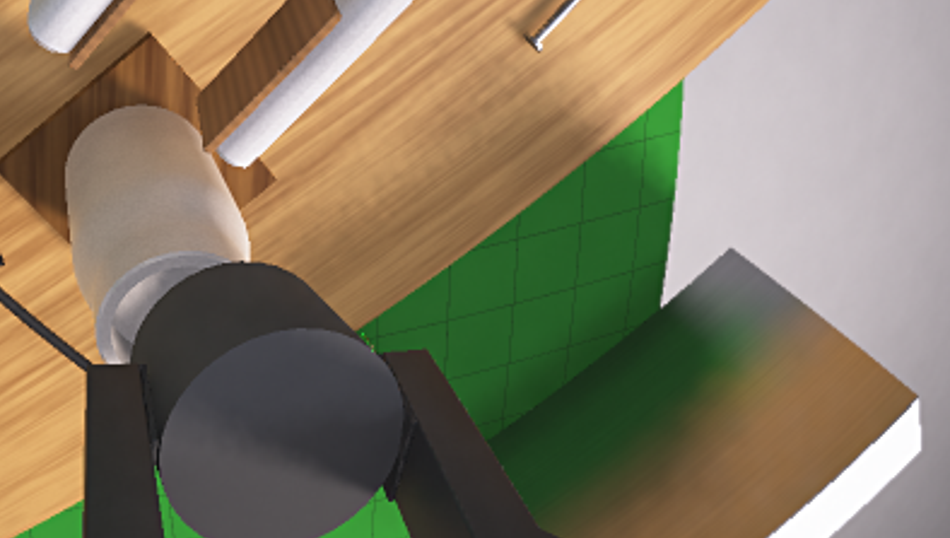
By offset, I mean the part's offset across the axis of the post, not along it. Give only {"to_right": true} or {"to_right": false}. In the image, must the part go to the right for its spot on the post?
{"to_right": false}

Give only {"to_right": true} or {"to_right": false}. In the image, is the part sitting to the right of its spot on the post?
{"to_right": true}

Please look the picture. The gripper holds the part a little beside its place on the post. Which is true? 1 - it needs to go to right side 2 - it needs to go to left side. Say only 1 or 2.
2

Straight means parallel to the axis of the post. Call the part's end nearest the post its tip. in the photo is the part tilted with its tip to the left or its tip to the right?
left

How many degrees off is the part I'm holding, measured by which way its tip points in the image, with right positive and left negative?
-5°

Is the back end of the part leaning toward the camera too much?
Yes

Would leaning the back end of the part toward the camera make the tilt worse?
Yes
